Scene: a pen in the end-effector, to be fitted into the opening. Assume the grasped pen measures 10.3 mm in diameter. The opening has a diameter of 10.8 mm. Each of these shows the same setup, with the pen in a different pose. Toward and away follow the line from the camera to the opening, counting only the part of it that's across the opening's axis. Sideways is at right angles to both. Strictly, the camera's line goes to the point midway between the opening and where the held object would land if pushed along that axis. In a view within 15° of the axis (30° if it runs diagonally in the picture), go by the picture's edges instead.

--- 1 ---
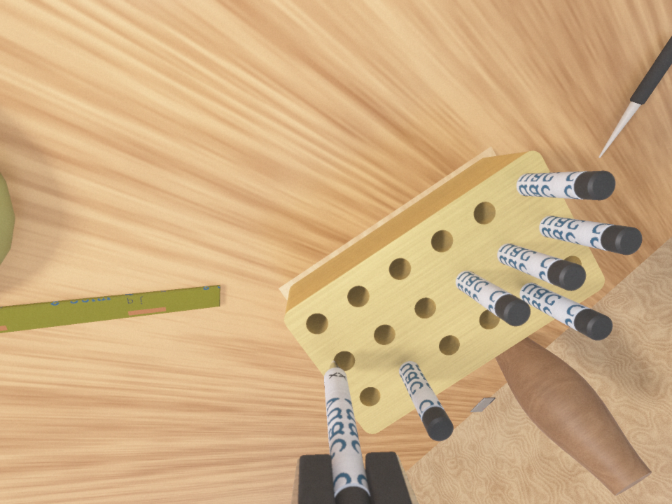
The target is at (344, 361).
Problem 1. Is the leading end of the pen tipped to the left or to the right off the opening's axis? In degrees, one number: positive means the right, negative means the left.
0
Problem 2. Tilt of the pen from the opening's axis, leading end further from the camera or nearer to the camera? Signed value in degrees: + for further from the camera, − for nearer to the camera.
0
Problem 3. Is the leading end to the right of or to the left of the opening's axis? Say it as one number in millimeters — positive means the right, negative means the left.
-5.5
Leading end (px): (333, 361)
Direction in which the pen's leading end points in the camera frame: [-0.08, -0.18, 0.98]

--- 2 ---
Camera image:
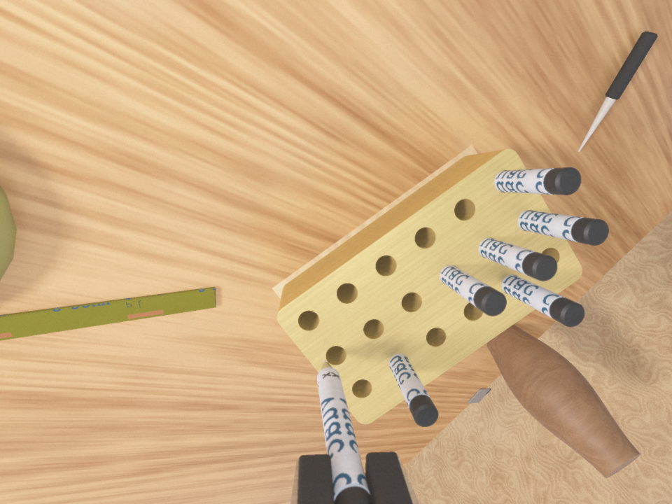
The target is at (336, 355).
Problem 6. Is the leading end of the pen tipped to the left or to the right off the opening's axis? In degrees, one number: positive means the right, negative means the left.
-2
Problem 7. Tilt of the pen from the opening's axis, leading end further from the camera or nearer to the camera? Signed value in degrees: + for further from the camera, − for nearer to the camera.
-1
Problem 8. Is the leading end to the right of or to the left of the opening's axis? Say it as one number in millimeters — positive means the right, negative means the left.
-5.8
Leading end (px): (325, 360)
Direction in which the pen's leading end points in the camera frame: [-0.12, -0.19, 0.97]

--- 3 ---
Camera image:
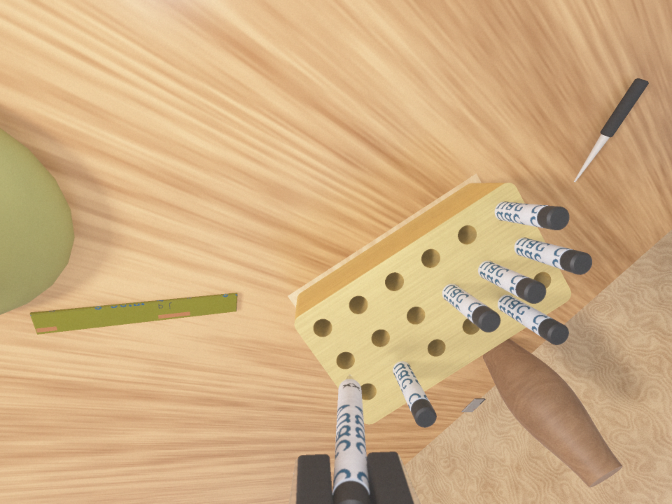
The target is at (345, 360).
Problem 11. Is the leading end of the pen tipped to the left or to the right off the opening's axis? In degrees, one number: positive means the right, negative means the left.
5
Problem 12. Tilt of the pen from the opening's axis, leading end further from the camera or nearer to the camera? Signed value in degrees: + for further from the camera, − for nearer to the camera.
7
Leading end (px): (349, 375)
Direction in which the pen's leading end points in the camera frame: [0.03, -0.08, 1.00]

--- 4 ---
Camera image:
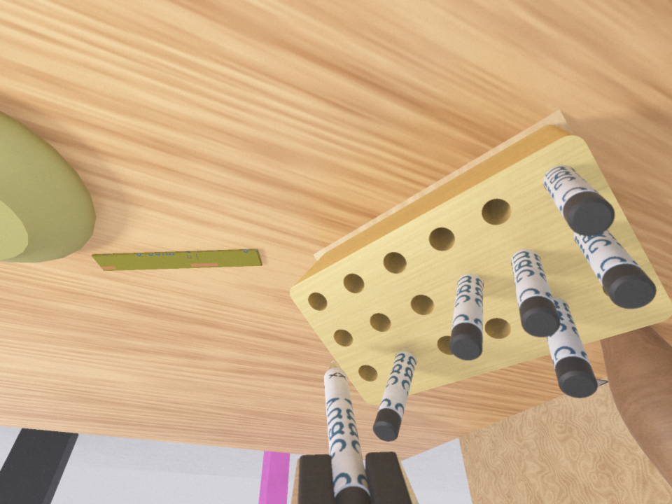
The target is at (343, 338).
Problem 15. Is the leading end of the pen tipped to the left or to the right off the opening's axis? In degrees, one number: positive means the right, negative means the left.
-16
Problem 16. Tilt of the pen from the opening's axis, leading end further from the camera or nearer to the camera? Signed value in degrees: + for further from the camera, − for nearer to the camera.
22
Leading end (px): (333, 361)
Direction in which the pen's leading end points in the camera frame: [-0.08, -0.18, 0.98]

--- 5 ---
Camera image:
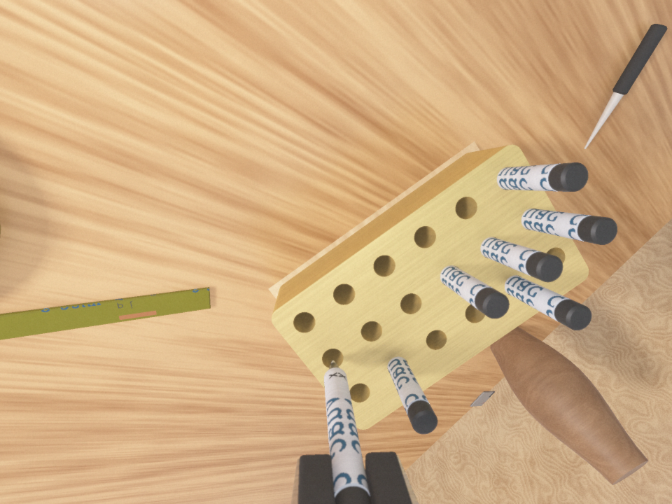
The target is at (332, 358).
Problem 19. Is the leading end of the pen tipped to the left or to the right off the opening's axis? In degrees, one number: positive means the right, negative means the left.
0
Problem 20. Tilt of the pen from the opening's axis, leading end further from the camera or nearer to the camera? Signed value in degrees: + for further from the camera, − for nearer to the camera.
0
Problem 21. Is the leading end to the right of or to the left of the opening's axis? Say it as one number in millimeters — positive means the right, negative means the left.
0.0
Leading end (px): (333, 361)
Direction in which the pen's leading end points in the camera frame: [-0.08, -0.18, 0.98]

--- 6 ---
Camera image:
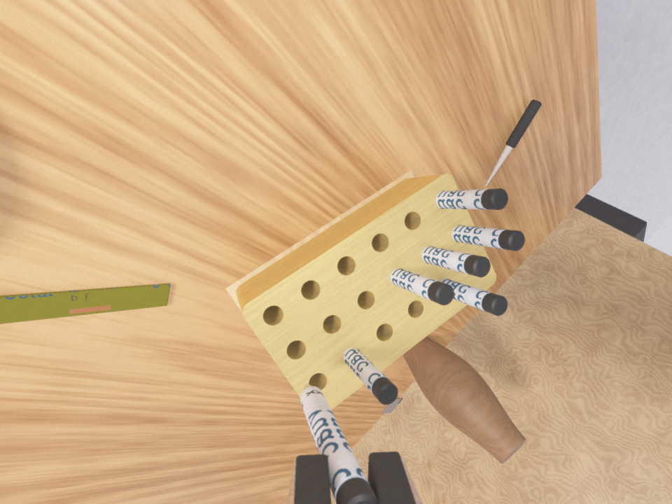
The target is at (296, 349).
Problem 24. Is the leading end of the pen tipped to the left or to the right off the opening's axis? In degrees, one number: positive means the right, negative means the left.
2
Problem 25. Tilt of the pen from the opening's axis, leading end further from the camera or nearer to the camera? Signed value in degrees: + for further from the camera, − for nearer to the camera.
7
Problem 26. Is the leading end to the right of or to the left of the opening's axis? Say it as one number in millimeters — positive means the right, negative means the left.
-4.6
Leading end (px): (305, 384)
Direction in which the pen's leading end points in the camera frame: [-0.24, -0.03, 0.97]
